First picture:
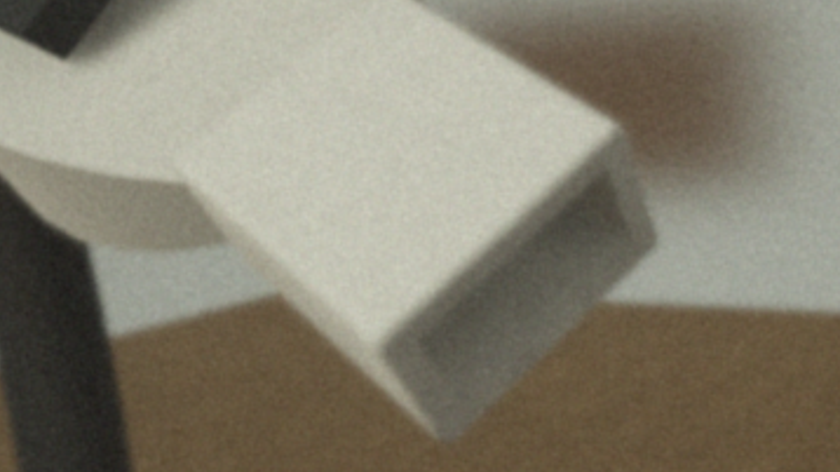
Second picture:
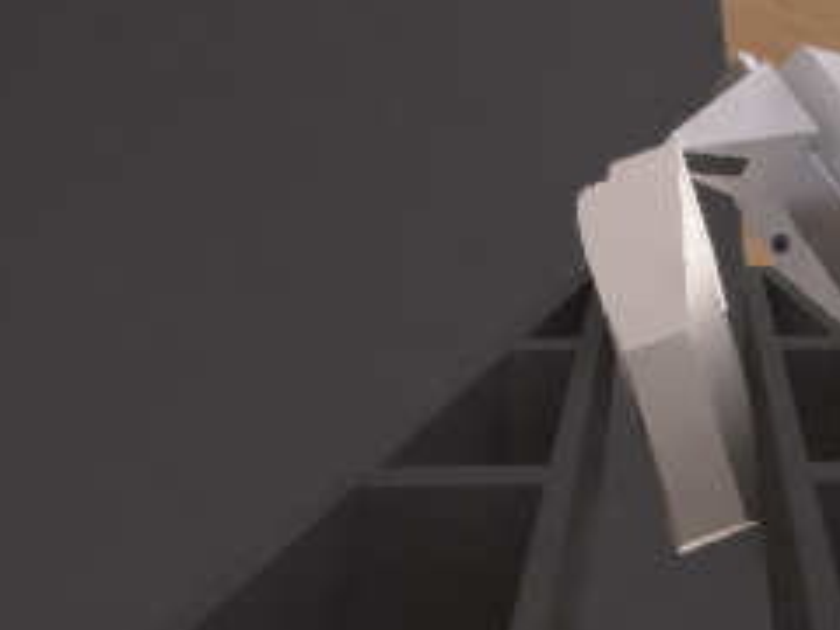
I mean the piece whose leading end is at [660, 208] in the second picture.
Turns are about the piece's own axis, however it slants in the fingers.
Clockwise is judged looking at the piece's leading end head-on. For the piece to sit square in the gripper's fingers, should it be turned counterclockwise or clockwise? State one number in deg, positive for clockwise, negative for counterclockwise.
-18

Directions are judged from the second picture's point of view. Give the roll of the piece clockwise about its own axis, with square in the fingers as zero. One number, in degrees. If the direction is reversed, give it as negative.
-18

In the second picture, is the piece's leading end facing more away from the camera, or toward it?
away
